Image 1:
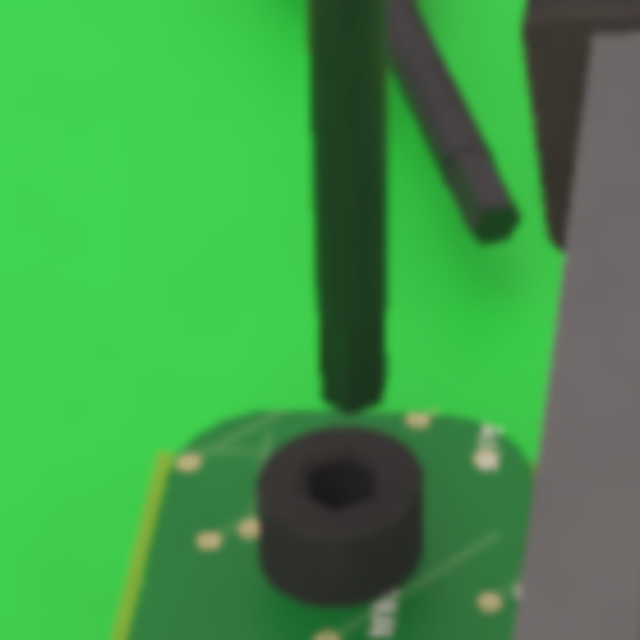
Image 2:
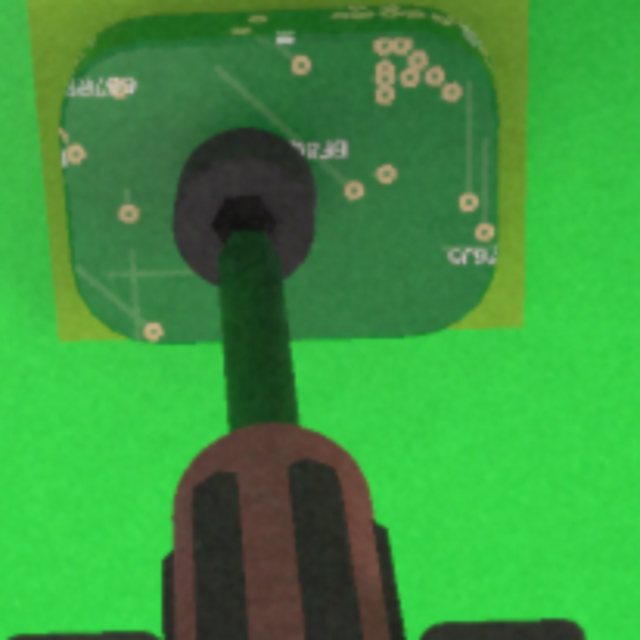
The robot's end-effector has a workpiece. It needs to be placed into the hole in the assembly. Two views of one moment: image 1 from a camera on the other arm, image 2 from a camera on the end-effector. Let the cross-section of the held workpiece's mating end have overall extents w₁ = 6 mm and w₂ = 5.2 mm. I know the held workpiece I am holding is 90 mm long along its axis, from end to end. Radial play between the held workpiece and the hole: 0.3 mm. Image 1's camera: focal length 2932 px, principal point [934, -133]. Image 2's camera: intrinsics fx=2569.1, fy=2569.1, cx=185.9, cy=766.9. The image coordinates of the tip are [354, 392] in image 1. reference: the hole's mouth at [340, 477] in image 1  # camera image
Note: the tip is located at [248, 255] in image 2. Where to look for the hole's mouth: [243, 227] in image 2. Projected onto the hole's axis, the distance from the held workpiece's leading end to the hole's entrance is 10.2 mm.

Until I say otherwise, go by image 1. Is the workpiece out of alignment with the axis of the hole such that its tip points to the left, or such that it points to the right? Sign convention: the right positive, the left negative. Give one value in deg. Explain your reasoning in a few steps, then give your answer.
Tip at [354, 392]
30 mm back along its center line: [348, 113]
If it were straight, that would be at [350, 96]
The difference has a component of 1.5 px to the left
At about 13.16 px/mm, that's 1.5 / 13.16 = 0.1 mm
Its rear end leans asin(0.1 / 30) = 0° that way
Answer: 0
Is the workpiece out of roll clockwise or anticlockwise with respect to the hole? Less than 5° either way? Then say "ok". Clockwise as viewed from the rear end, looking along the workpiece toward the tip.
ok
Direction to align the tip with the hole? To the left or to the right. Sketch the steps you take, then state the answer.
Tip at [354, 392], hole at [340, 477]
Gap along the axis ≈ 10.2 mm
Pushed straight in, it lands at [355, 485]
Its miss has a component of 14.9 px to the right
Scale that way ≈ 12.04 px/mm
Offset = 14.9 / 12.04 = 1.2 mm
Answer: left
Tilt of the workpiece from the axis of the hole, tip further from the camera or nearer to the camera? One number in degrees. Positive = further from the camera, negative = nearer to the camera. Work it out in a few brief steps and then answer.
If it were straight, the workpiece would be seen about 49° from end-on
It's seen about 45° from end-on
Its rear end leans 49 - 45 = 4° nearer to the camera, so its tip points further from the camera
Answer: 4
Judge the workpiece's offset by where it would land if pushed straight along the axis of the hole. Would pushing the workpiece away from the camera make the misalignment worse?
No
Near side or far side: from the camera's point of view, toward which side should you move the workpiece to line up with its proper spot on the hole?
Far side
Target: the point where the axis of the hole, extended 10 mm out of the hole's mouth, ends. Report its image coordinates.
[338, 387]
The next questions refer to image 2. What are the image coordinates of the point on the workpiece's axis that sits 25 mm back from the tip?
[258, 370]
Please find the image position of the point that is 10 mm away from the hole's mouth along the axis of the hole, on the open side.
[239, 268]
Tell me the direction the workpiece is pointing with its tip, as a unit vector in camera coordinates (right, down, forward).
[-0.02, -0.56, 0.83]
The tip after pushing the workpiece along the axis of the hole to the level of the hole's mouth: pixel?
[252, 213]
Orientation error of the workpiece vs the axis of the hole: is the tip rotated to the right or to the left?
left
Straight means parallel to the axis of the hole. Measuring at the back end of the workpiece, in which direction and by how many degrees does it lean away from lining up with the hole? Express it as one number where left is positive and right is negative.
-4°
